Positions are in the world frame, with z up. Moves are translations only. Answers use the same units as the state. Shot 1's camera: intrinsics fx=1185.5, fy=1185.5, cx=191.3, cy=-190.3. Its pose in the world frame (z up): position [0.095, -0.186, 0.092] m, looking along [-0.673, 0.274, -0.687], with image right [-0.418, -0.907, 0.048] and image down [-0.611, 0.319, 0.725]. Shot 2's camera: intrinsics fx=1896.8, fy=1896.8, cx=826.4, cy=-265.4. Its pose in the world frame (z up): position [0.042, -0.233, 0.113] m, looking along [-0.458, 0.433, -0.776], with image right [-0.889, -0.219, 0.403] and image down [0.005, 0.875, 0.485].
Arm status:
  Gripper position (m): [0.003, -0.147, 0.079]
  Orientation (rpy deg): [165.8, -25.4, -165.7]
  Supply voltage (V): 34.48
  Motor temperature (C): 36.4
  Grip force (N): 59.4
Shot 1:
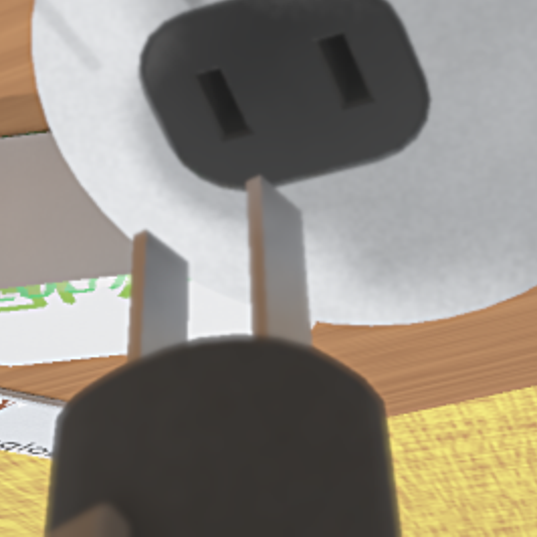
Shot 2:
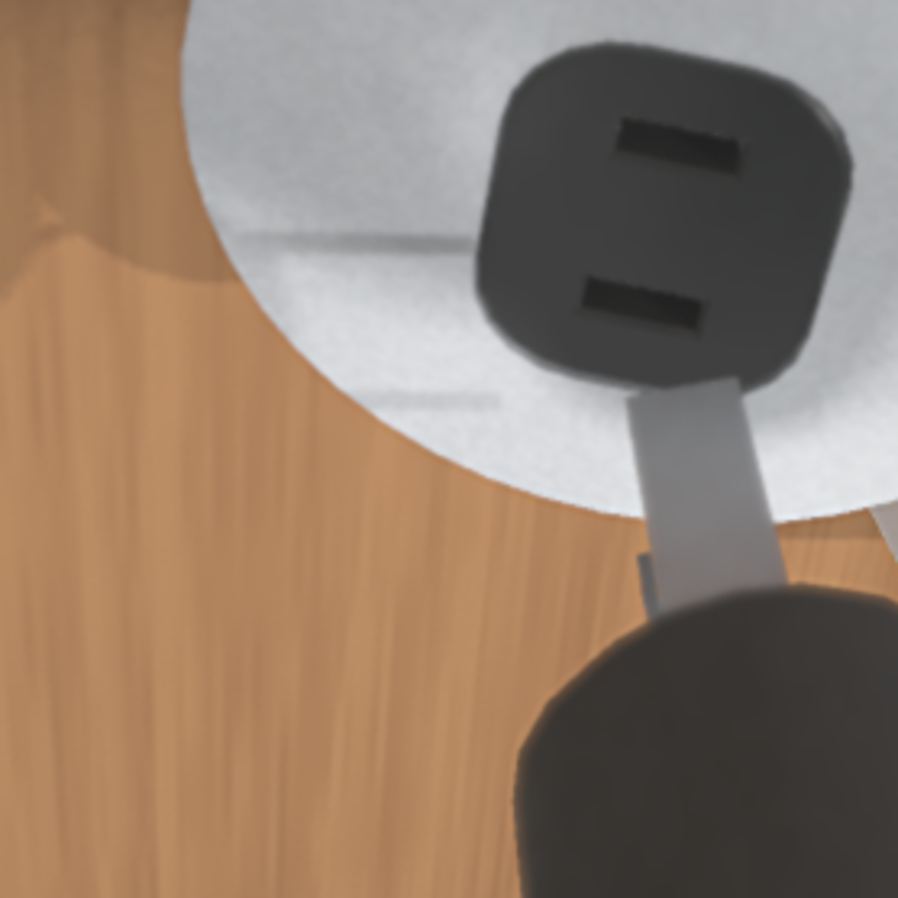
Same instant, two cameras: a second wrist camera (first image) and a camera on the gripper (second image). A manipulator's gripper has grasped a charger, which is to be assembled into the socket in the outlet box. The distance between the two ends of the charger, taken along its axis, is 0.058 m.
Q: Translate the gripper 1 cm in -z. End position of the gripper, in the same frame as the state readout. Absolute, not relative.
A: [0.003, -0.147, 0.069]
